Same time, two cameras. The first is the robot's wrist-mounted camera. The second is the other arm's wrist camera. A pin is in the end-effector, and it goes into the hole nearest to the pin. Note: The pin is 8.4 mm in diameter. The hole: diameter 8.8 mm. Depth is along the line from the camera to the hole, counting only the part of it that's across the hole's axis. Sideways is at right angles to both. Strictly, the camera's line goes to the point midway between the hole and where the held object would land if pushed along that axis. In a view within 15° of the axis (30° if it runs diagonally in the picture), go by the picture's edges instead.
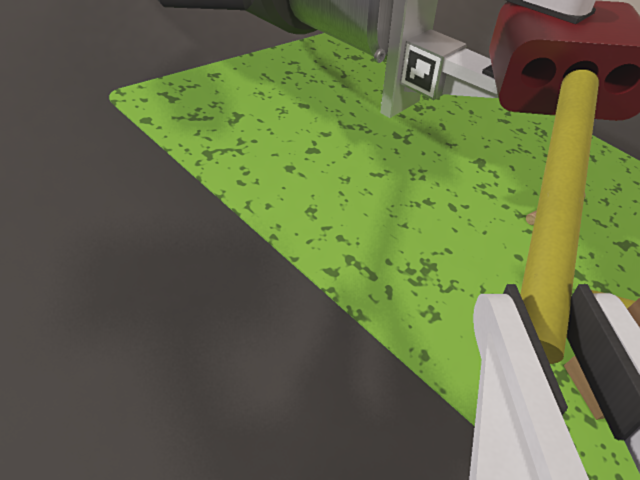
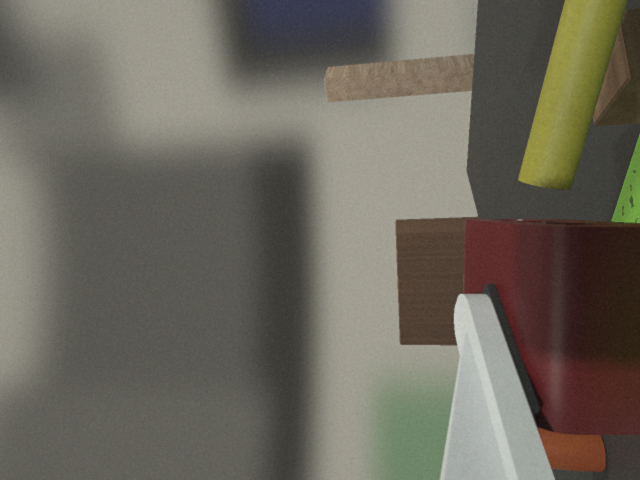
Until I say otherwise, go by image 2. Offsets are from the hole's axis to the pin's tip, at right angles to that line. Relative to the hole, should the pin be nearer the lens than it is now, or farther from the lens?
Farther

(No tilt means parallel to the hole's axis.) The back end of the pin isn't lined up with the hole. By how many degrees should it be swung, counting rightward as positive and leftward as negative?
-13°

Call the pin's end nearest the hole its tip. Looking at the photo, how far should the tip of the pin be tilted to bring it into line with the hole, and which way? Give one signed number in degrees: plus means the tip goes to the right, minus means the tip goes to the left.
13°

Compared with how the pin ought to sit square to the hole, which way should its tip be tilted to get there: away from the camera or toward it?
Toward it

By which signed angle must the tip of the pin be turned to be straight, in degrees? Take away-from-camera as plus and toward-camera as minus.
-10°
